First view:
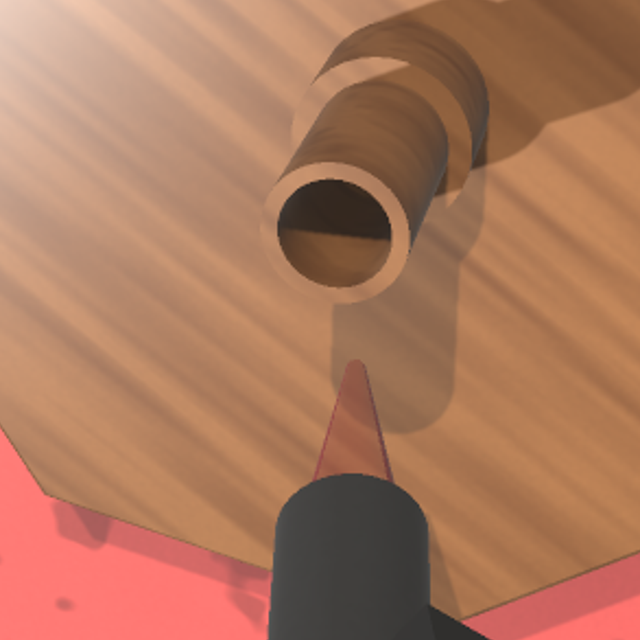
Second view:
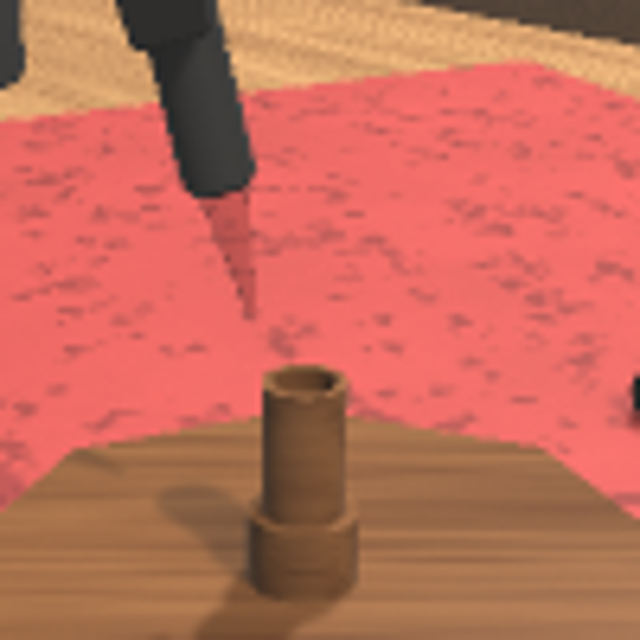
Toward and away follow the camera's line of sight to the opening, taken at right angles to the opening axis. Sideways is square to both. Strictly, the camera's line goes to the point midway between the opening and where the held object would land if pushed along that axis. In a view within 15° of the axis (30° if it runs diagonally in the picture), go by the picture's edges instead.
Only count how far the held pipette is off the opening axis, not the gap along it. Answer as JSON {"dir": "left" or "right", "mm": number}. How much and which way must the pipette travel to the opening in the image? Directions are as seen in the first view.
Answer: {"dir": "left", "mm": 5.8}
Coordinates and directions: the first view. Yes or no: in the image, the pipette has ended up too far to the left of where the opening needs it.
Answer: No
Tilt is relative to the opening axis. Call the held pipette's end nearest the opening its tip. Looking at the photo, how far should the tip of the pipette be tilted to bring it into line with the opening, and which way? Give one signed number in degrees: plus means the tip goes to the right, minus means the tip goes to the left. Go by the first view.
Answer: 12°
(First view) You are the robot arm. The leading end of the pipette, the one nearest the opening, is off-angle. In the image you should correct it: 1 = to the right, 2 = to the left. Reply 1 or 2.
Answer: 1
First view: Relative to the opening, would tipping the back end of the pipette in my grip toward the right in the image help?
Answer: No
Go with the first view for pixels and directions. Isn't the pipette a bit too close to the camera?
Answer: No
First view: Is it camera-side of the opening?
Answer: No.
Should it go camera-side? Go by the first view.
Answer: Yes.
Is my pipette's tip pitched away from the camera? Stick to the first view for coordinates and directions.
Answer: No.
